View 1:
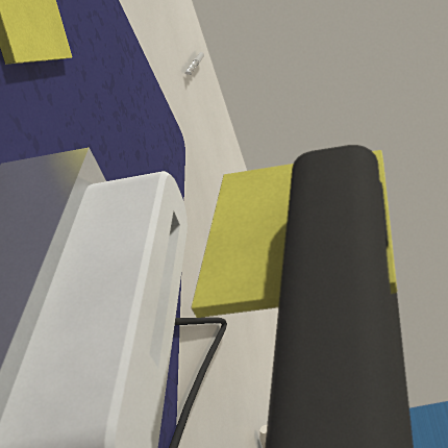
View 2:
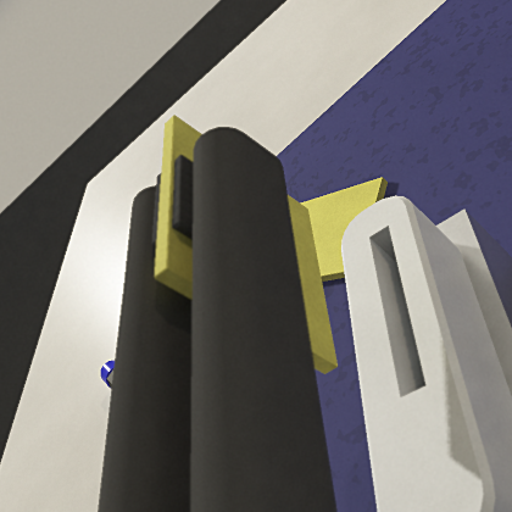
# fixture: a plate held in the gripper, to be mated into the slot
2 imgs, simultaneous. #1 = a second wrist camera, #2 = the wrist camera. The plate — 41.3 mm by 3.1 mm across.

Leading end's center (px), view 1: (211, 237)
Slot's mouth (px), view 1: (166, 280)
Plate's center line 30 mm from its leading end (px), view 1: (343, 218)
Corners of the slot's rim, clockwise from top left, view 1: (173, 209), (180, 224), (158, 368), (149, 353)
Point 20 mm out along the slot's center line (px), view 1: (251, 264)
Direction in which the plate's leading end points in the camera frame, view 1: [-0.98, 0.15, 0.12]
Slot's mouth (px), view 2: (393, 300)
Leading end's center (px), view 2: (316, 282)
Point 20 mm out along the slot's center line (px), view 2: (330, 245)
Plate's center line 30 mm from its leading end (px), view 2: (206, 212)
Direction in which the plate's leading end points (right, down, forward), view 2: [0.75, 0.51, 0.42]
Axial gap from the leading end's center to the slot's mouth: 12.9 mm
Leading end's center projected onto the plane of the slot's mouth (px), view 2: (356, 316)
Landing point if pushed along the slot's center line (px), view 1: (154, 248)

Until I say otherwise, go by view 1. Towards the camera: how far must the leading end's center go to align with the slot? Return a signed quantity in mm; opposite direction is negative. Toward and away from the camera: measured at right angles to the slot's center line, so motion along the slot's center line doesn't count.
-5.4

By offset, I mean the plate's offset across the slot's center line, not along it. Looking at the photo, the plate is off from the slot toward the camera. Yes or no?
Yes

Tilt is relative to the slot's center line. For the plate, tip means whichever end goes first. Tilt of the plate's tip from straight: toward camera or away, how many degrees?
Away, 6.9°

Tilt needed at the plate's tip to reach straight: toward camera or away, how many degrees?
Toward, 6.9°

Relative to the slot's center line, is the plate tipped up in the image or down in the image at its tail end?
Down

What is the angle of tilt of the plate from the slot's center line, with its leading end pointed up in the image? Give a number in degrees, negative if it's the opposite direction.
2.3

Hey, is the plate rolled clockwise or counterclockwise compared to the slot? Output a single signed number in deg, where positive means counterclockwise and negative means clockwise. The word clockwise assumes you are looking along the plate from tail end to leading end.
0.0
